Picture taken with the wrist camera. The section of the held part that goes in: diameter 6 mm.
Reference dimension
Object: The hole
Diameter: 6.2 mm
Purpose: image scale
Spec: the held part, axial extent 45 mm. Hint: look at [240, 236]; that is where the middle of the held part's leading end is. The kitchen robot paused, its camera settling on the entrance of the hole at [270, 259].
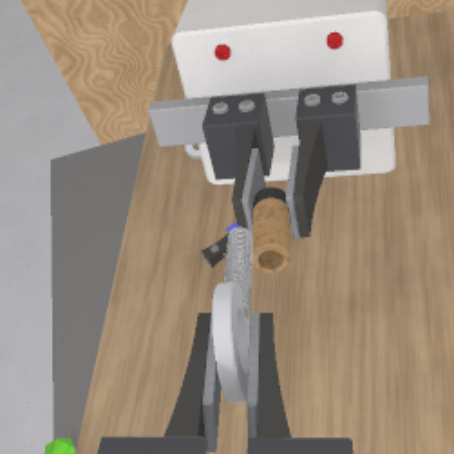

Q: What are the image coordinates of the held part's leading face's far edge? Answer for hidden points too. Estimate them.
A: [240, 245]
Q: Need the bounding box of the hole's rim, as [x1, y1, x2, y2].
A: [258, 250, 283, 269]
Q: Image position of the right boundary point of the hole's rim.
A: [283, 260]
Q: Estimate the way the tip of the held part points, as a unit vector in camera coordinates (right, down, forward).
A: [0.01, -0.66, 0.76]
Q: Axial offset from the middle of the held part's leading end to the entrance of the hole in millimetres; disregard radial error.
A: 1.3 mm
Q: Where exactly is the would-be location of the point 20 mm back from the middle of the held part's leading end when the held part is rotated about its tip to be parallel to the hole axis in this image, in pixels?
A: [236, 296]
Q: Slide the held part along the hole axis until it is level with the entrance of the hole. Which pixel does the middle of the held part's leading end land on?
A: [240, 232]
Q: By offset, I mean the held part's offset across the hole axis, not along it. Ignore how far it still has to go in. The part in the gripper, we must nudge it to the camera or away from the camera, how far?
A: Away from the camera, 8.2 mm.
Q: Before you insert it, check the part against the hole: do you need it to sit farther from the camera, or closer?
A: Farther
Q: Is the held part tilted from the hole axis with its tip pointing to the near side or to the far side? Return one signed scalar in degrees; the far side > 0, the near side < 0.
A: 0
